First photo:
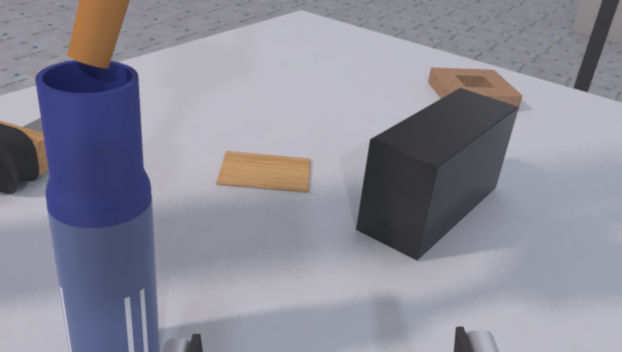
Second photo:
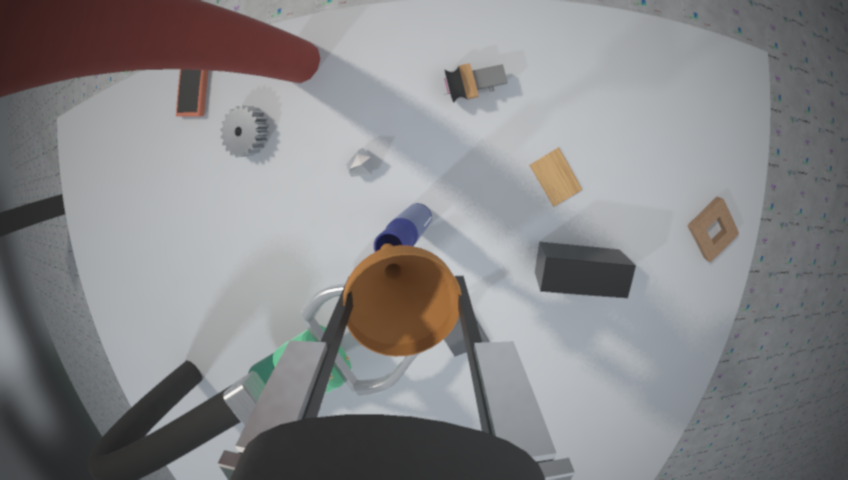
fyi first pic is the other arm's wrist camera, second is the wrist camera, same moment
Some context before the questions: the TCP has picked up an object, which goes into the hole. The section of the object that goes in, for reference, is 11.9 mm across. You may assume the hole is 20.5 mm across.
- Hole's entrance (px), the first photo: [88, 76]
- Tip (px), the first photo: [88, 61]
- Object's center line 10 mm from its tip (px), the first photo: [99, 20]
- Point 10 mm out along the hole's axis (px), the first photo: [83, 35]
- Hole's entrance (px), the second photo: [389, 247]
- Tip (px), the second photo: [387, 250]
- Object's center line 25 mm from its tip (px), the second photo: [391, 264]
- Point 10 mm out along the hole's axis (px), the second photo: [384, 252]
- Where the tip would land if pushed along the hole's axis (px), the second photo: [389, 248]
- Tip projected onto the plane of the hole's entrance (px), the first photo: [89, 77]
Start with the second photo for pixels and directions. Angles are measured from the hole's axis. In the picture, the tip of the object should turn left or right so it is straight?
right
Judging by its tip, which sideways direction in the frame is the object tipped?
Left
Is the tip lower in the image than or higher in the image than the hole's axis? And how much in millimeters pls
Lower, 1 mm
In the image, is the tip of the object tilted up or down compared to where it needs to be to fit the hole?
up
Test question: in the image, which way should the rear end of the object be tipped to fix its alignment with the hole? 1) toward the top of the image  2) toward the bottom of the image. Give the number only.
1
